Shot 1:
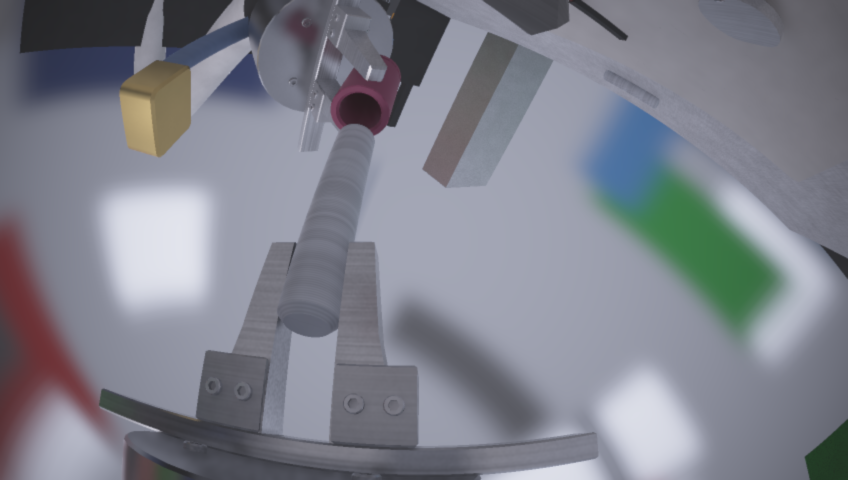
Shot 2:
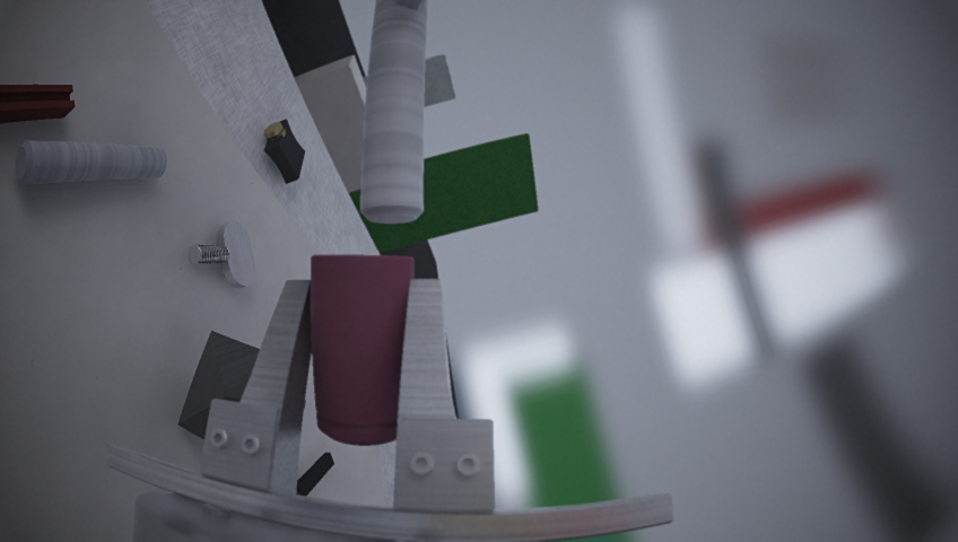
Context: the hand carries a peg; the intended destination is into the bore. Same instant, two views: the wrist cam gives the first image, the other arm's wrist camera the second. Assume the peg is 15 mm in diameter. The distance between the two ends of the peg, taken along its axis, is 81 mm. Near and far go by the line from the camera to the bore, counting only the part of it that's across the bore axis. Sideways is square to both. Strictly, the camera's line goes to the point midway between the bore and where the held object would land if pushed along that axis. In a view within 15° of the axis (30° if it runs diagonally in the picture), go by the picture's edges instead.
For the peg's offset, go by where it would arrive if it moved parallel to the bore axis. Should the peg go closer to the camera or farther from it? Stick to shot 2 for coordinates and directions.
Closer

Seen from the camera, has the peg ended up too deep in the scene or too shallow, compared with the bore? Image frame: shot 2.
Too deep

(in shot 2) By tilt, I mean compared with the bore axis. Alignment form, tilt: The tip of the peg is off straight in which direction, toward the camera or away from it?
The tip is off straight by 3° toward the camera.

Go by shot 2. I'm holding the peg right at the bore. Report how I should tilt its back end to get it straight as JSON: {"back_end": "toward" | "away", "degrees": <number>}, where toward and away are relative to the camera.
{"back_end": "toward", "degrees": 3}

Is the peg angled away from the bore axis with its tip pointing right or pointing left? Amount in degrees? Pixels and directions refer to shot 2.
Right, 2 deg

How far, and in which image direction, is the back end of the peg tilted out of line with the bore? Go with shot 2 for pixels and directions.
2° to the left
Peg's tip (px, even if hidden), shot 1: (356, 138)
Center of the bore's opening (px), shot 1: (359, 113)
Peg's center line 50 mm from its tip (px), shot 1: (329, 229)
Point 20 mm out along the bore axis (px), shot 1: (347, 139)
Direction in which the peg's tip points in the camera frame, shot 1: [0.00, -0.73, 0.69]
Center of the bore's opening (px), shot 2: (362, 256)
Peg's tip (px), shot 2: (391, 219)
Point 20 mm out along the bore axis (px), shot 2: (366, 171)
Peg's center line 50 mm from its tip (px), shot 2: (398, 41)
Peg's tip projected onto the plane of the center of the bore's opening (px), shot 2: (390, 256)
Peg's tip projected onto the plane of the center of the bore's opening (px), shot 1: (360, 127)

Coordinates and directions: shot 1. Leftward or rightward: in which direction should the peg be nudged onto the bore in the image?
Leftward

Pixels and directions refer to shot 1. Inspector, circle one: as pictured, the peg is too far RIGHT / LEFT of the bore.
Right
